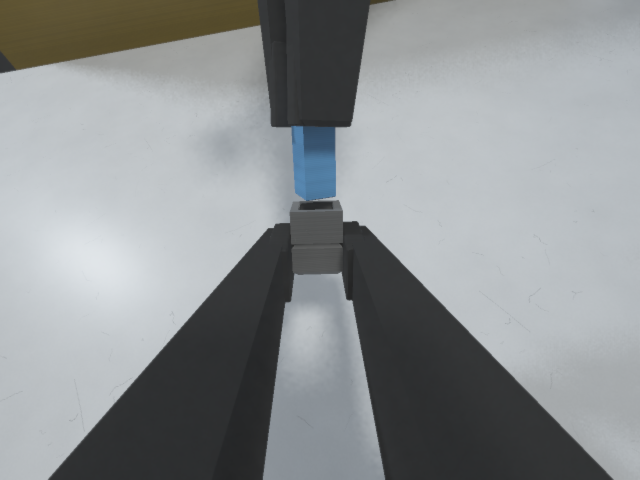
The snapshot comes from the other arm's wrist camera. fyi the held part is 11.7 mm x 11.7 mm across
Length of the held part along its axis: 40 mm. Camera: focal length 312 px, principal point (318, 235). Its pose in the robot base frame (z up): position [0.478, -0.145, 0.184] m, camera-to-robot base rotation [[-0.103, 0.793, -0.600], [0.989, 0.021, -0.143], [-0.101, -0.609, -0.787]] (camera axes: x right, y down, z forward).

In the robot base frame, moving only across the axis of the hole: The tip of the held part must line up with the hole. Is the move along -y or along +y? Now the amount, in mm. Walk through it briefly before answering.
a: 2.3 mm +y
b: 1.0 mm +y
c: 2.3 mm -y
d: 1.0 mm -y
Move right ≈ 0.3 mm, along [-0.13, 0.99, -0.09]
Move to the far side ≈ -4.1 mm, along [-0.81, -0.16, -0.56]
y: 0.3 × 0.99 + -4.1 × -0.16 = 1.0 mm
=> b
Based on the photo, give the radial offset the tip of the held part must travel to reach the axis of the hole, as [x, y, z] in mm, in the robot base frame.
[3.3, 1.0, 2.2]
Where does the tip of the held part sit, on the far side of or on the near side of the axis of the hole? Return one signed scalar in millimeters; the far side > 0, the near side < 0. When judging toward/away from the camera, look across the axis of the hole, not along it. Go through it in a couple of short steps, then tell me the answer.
Leading end at (314, 195), hole at (316, 205)
Gap along the axis ≈ 3.1 mm
Pushed straight in, it lands at (315, 203)
Its miss has a component of 2.3 px to the far side
Scale that way ≈ 0.57 px/mm
Offset = 2.3 / 0.57 = 4.0 mm
=> 4.0
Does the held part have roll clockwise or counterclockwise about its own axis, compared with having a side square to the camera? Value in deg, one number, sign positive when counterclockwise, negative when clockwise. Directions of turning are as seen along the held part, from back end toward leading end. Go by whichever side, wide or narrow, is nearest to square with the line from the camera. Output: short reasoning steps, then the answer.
Across its leading end, its midline runs from (300, 197) to (329, 193)
Square to the camera, that would run from (299, 195) to (330, 194)
So it's rolled about 22° counterclockwise
=> 22
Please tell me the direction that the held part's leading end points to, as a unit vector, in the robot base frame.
[0.49, -0.01, -0.87]
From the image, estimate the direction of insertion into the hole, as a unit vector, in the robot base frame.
[0.57, 0.00, -0.82]
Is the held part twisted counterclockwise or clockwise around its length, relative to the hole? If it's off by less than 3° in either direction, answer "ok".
Counterclockwise
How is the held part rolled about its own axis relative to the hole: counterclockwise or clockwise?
Counterclockwise
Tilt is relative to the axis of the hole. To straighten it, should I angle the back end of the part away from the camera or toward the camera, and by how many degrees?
Away from the camera, 5 degrees
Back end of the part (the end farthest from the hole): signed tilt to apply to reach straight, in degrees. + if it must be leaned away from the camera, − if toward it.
5°
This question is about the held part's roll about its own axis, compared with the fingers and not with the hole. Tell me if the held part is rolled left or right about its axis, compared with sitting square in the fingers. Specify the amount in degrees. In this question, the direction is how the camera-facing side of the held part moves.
0°
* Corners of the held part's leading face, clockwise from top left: (295, 193), (322, 189), (335, 197), (306, 201)
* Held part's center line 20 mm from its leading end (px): (313, 139)
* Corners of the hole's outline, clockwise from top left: (300, 202), (331, 201), (333, 208), (298, 209)
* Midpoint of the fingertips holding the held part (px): (308, 126)
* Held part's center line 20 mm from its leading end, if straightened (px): (313, 139)
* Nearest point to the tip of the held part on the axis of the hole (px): (315, 197)
